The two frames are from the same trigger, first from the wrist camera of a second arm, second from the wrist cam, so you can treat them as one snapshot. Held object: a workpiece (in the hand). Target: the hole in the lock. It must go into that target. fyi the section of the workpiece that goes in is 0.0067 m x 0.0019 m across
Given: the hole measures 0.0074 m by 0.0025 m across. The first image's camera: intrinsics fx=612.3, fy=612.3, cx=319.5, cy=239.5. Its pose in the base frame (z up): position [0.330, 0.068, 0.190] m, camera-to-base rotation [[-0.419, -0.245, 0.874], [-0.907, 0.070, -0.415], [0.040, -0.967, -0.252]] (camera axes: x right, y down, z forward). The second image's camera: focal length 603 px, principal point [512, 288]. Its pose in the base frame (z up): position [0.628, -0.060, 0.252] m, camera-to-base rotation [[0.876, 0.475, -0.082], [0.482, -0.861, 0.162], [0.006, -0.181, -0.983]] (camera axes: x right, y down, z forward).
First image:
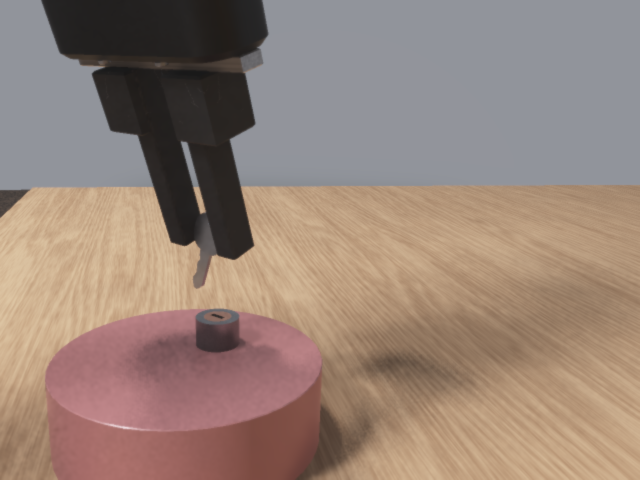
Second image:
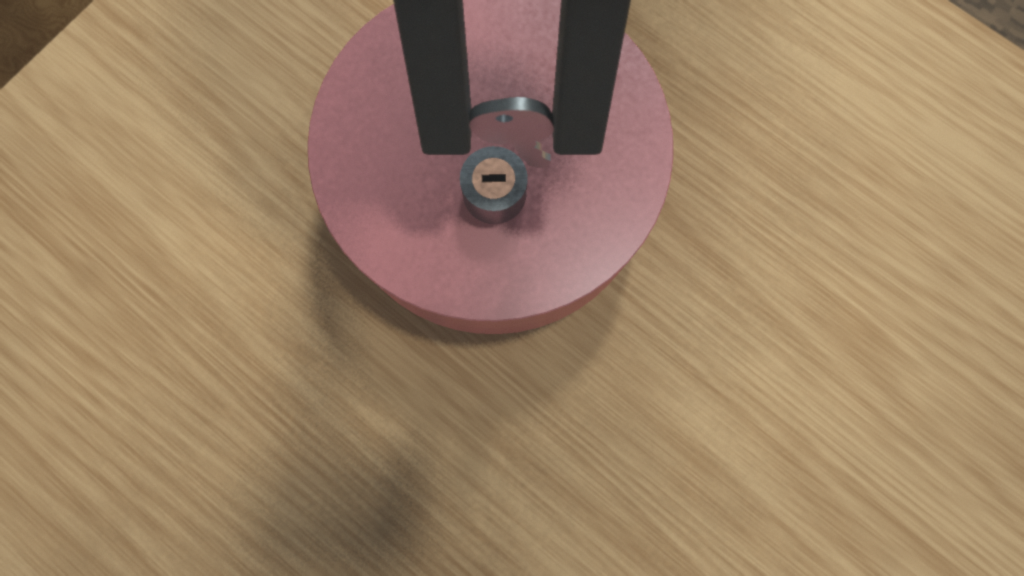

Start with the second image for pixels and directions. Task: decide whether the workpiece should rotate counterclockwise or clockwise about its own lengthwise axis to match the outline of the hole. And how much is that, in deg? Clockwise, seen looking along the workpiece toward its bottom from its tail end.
2 degrees counterclockwise

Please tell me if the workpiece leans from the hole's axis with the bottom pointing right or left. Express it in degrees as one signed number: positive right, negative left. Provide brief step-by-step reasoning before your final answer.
Bottom at [543, 164]
30 mm back along its center line: [511, 121]
If it were straight, that would be at [550, 115]
The difference has a component of 38.8 px left
At about 4.29 px/mm, that's 38.8 / 4.29 = 9.0 mm
Its tail end leans asin(9.0 / 30) = 17° that way, so its bottom points right
Answer: 17

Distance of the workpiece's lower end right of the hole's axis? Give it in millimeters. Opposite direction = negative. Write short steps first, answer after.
Bottom at [543, 164], hole at [493, 178]
Gap along the axis ≈ 10.9 mm
Pushed straight in, it lands at [540, 178]
Its miss has a component of 47.3 px right
Scale that way ≈ 3.35 px/mm
Offset = 47.3 / 3.35 = 14.1 mm
Answer: 14.1

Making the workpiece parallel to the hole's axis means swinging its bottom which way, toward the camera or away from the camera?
Toward
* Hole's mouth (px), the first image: [217, 316]
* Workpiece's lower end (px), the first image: [196, 287]
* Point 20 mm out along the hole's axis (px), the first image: [217, 275]
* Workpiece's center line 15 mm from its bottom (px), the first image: [203, 260]
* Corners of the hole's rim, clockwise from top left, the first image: [210, 315], [213, 313], [225, 317], [221, 319]
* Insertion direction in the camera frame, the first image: [-0.04, 0.97, 0.25]
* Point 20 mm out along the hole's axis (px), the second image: [491, 151]
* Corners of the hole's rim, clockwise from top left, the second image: [481, 174], [505, 173], [506, 181], [481, 182]
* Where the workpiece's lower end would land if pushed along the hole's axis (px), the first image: [196, 308]

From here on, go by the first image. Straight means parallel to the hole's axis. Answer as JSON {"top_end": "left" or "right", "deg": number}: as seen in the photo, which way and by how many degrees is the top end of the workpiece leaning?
{"top_end": "right", "deg": 13}
